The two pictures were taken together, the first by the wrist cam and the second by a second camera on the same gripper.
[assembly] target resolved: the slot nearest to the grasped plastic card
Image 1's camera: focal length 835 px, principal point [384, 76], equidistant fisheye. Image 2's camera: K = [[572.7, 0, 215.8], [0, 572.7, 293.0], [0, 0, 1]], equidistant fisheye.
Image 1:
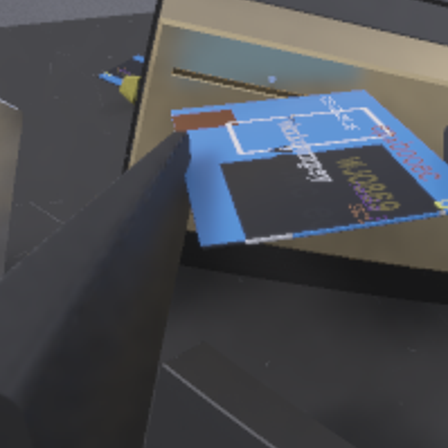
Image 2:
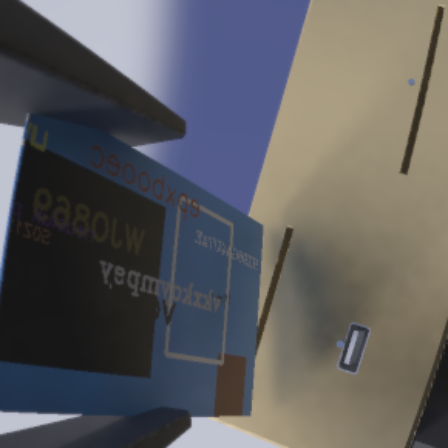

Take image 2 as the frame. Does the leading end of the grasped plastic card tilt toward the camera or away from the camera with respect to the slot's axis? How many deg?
toward, 8°
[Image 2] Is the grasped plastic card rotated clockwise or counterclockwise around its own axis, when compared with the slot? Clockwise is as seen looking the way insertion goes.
counterclockwise
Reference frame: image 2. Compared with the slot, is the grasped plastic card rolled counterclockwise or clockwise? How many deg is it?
counterclockwise, 17°
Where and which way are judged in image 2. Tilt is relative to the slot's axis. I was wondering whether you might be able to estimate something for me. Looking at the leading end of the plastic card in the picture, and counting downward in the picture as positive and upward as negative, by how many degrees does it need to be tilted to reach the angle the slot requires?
-7°
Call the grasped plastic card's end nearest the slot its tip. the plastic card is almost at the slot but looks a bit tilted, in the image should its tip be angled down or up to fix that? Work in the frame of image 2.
its tip should be angled up.
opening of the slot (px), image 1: [268, 91]
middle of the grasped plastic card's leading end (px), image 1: [269, 101]
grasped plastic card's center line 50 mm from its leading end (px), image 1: [308, 161]
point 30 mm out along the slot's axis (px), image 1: [275, 139]
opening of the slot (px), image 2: [263, 318]
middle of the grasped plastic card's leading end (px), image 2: [256, 319]
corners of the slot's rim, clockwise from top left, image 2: [287, 229], [292, 230], [239, 406], [234, 404]
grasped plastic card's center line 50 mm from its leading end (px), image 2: [143, 284]
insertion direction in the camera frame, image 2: [0.40, 0.06, 0.91]
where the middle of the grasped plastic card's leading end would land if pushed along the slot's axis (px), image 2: [264, 319]
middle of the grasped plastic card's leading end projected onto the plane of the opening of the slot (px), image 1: [268, 92]
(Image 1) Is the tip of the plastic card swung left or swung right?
It's swung left.
